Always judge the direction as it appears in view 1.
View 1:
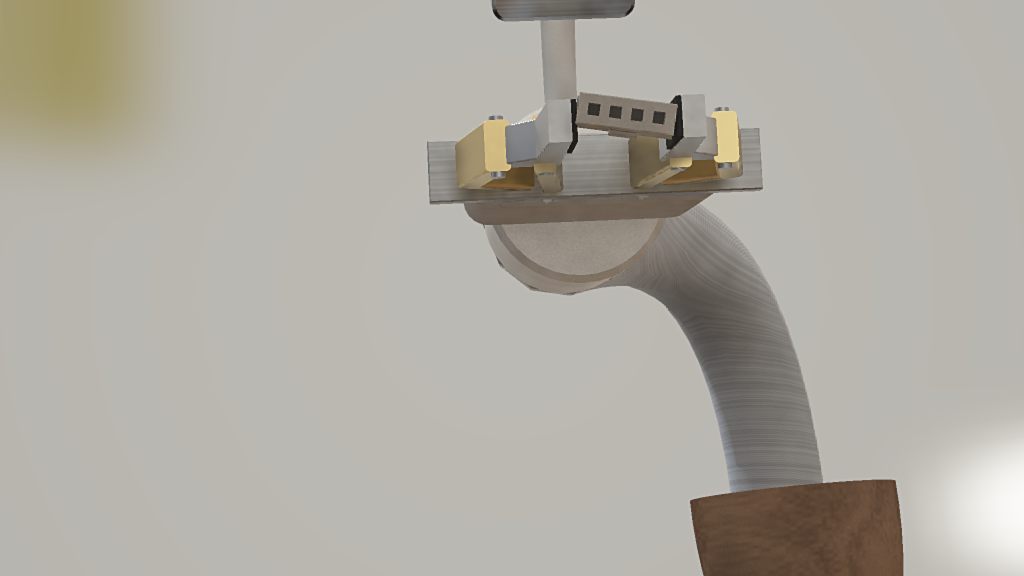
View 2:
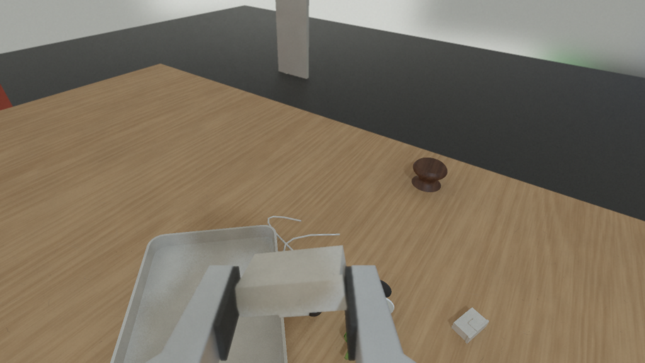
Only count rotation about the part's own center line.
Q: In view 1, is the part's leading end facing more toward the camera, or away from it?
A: Toward
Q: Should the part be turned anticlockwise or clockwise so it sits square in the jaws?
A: Anticlockwise
